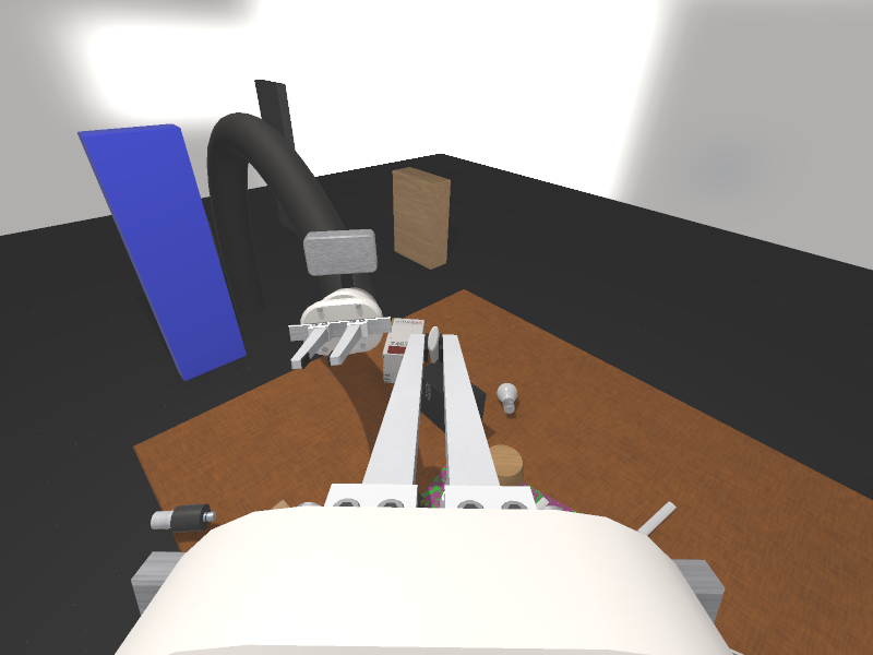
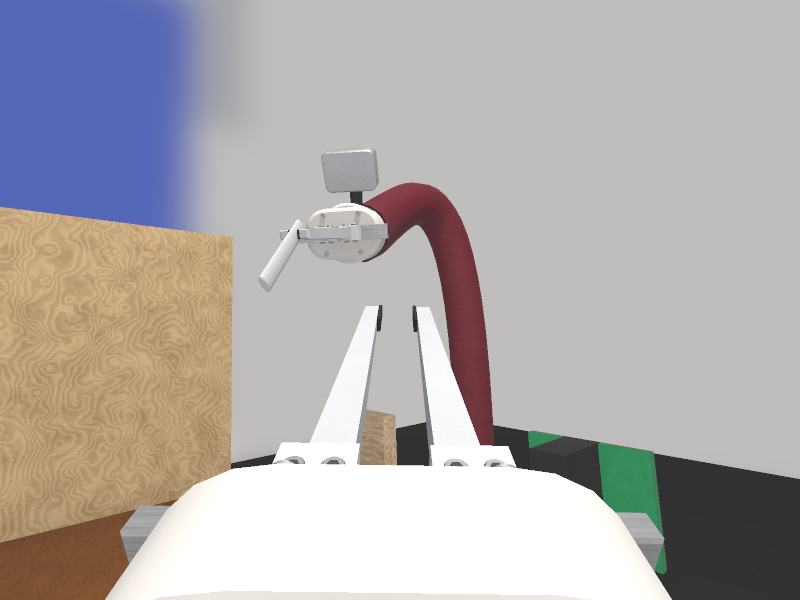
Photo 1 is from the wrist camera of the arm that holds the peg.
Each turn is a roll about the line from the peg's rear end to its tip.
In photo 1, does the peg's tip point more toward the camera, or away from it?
away

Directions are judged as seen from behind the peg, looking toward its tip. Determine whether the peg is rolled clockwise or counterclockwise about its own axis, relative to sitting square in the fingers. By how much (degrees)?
clockwise, 9°

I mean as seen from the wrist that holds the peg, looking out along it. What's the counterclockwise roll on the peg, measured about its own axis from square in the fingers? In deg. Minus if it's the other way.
-9
